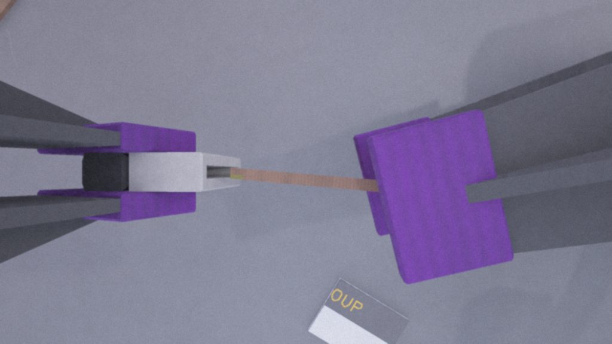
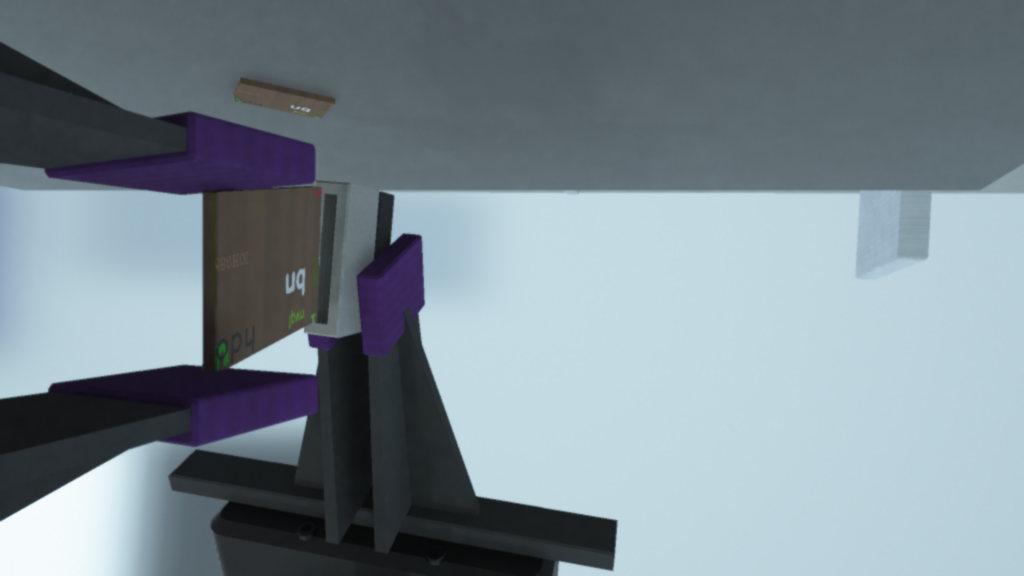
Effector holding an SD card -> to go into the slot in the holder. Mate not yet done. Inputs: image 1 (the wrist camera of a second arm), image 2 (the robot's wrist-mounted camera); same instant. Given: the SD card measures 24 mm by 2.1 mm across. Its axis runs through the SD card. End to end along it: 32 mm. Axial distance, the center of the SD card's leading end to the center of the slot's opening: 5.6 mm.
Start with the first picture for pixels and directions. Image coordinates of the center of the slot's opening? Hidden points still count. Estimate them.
x=225, y=172
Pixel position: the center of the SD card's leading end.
x=250, y=174
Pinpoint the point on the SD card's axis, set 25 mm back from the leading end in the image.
x=364, y=184
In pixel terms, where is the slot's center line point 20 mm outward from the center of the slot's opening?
x=315, y=172
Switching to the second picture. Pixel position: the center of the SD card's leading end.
x=314, y=254
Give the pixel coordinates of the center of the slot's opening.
x=326, y=259
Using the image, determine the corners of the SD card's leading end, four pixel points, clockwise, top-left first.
x=310, y=185, x=322, y=187, x=317, y=320, x=306, y=318
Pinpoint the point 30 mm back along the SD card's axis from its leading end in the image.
x=218, y=282
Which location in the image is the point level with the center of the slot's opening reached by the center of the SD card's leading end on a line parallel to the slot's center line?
x=328, y=254
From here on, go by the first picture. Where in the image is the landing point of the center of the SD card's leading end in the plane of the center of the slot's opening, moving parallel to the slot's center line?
x=226, y=174
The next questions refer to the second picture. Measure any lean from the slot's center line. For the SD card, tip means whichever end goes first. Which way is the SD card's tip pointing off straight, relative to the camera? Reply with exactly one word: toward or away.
away
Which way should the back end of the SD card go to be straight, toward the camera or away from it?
Away from the camera, by 4°.
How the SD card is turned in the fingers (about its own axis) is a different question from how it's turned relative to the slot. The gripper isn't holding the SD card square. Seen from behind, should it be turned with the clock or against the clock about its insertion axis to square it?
It should be turned against the clock.
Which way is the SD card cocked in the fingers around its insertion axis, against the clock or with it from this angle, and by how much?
With the clock, 7°
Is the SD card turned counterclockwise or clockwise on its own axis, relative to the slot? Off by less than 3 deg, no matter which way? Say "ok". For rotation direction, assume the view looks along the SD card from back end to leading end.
ok
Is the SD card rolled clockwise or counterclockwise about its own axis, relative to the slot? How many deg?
Clockwise, 1 deg
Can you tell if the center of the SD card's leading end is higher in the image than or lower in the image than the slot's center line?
Higher
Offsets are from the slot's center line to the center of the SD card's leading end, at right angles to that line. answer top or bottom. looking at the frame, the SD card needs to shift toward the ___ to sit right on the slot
bottom
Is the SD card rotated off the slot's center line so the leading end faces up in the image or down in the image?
Up
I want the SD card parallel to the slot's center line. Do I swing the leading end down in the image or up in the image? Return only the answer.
Down
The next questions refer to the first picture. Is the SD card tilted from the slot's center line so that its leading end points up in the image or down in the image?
Up
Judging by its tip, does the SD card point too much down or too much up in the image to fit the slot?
up
